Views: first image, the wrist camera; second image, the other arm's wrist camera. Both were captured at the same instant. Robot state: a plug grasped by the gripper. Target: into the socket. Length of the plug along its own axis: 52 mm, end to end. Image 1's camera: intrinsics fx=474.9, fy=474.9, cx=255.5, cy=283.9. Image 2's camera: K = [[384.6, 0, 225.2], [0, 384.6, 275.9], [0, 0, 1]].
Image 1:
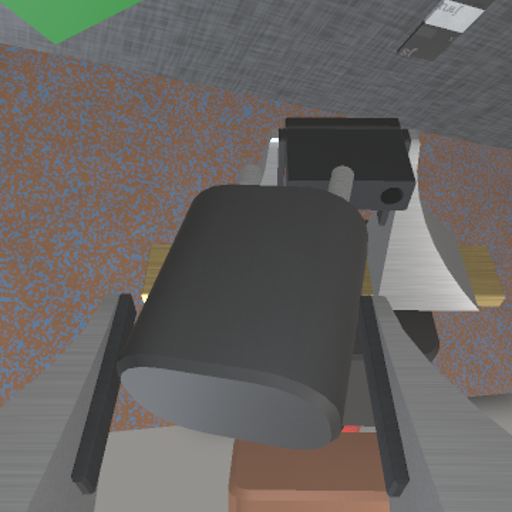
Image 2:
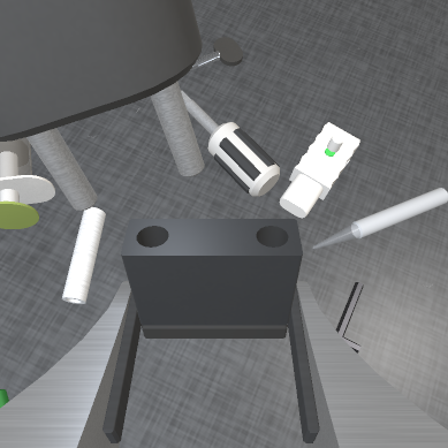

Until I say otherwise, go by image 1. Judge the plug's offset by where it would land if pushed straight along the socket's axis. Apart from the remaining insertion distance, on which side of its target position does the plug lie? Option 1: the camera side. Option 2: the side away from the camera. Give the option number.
1
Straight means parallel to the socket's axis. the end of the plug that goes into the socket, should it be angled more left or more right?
left
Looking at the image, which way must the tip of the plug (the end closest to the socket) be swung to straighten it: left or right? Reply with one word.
left
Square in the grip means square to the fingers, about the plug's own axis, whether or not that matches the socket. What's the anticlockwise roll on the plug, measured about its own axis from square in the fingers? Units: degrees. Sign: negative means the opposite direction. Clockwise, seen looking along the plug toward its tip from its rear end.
10
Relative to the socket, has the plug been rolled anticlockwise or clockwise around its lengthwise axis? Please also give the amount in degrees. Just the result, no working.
Anticlockwise, 10°
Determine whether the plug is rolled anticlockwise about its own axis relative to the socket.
Yes
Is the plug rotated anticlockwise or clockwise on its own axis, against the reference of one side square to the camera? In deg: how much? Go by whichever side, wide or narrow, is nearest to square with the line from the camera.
Anticlockwise, 19°
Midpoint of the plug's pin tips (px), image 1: [296, 171]
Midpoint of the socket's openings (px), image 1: [349, 195]
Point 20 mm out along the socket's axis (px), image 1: [360, 265]
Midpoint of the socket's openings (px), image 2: [212, 236]
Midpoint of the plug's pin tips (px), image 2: [139, 187]
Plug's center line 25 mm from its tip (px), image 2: [58, 21]
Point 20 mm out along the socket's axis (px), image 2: [208, 112]
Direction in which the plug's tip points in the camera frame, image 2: [0.24, 0.65, 0.72]
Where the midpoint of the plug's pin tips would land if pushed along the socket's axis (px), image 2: [142, 200]
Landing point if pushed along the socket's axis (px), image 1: [296, 162]
